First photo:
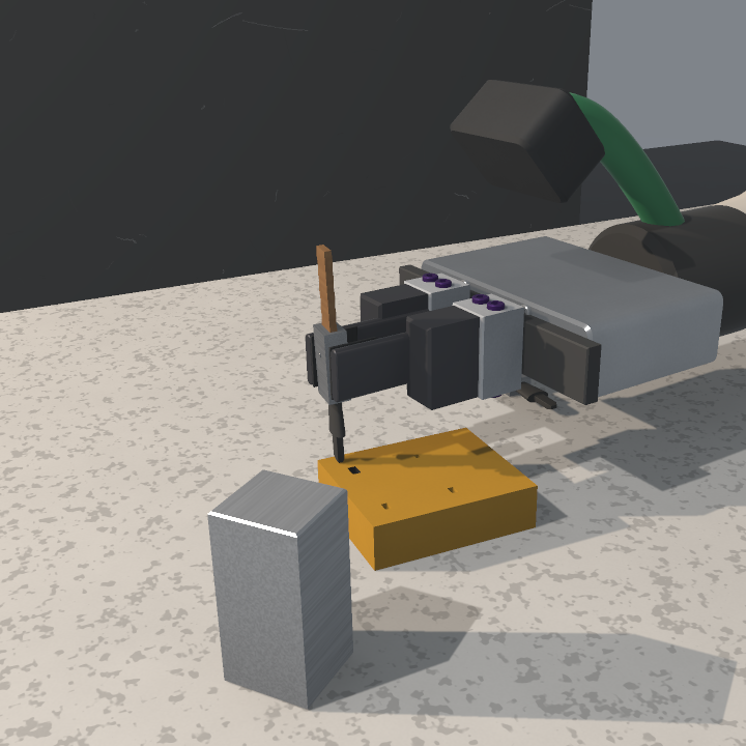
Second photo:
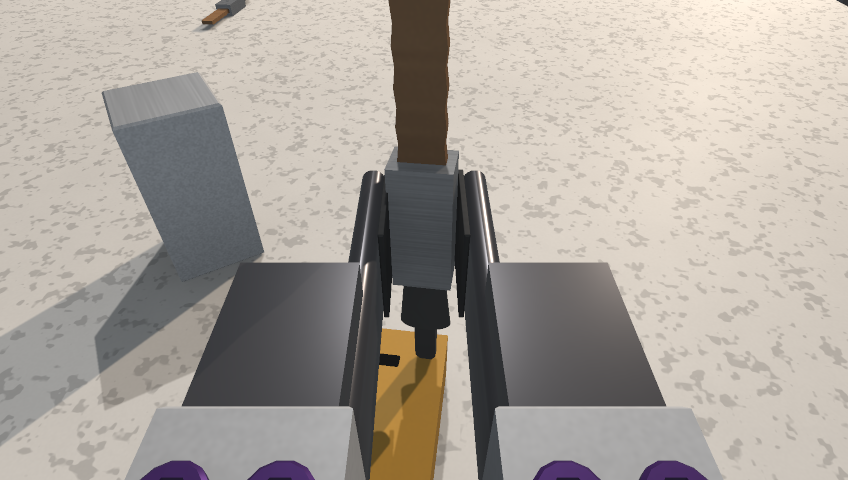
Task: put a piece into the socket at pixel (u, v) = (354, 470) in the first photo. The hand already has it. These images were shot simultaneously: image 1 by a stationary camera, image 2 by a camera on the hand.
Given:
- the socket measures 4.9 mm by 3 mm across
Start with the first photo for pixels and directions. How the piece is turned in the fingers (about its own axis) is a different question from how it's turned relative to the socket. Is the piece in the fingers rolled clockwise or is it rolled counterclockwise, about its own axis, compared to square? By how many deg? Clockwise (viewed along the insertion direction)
9 degrees clockwise

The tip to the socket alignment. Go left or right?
Right

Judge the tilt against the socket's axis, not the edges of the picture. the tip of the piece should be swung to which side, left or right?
left

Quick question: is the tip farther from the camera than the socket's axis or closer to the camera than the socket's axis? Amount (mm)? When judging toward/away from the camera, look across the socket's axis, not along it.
7 mm farther

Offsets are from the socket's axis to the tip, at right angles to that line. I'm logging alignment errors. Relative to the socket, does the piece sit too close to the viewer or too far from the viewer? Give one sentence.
It sits too far from the viewer.

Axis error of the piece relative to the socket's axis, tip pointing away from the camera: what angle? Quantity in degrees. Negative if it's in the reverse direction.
2

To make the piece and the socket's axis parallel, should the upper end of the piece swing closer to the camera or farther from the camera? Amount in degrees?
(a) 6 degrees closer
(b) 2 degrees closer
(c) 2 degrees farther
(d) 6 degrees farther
c
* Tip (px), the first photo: (339, 460)
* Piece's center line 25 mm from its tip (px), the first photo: (334, 393)
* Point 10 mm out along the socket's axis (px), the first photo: (353, 443)
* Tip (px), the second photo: (426, 356)
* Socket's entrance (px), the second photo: (388, 360)
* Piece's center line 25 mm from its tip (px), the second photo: (424, 269)
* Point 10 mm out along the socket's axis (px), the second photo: (385, 330)
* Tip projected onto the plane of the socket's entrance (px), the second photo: (426, 356)
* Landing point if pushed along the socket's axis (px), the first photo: (339, 461)
